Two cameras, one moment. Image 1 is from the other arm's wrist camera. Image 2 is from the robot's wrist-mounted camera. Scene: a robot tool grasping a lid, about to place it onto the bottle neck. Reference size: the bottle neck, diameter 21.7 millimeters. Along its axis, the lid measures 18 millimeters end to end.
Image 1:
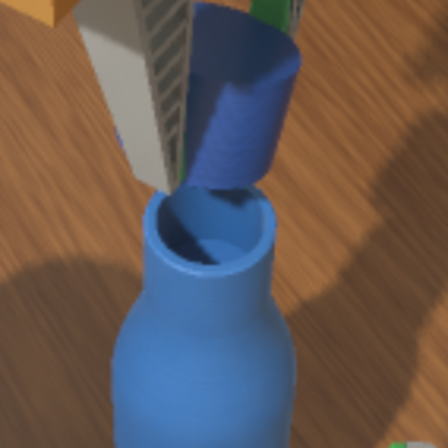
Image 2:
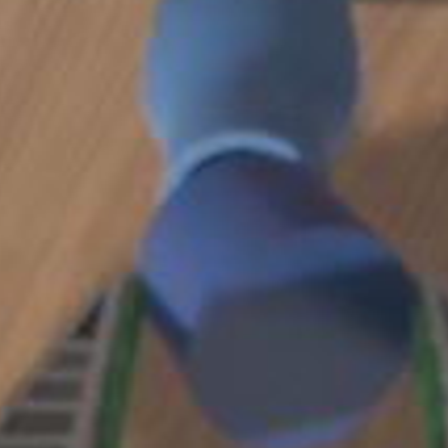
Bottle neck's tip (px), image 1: (210, 220)
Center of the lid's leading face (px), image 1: (194, 145)
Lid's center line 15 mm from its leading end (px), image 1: (215, 61)
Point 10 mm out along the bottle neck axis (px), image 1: (211, 181)
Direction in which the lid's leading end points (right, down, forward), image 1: [-0.22, 0.84, 0.49]
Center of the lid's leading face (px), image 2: (240, 255)
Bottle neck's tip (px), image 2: (244, 213)
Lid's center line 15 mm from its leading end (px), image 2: (292, 323)
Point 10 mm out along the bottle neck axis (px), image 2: (242, 253)
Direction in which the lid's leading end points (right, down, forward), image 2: [-0.38, -0.30, 0.88]
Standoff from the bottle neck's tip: 16.7 mm
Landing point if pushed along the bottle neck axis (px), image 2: (244, 188)
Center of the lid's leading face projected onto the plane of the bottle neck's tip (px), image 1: (192, 211)

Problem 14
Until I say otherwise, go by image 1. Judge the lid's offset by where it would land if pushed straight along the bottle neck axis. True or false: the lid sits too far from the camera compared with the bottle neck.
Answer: True

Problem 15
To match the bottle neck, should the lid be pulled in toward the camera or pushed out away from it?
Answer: Pulled in

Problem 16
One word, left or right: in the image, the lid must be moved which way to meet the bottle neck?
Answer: right

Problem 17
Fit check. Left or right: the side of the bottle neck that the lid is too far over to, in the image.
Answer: Left

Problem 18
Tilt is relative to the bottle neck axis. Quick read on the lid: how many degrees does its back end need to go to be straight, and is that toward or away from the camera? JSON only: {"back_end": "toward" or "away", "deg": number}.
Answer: {"back_end": "toward", "deg": 19}

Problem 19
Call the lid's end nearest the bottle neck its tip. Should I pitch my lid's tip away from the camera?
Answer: Yes.
